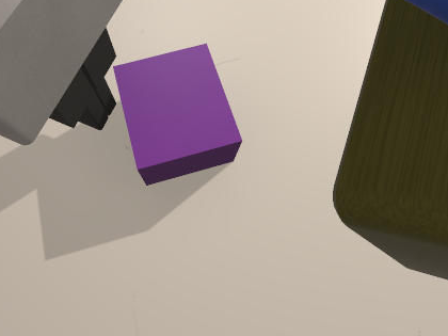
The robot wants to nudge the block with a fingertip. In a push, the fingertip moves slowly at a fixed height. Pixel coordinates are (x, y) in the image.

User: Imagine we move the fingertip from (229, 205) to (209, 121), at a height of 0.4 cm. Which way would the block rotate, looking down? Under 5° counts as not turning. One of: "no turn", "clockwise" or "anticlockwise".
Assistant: anticlockwise
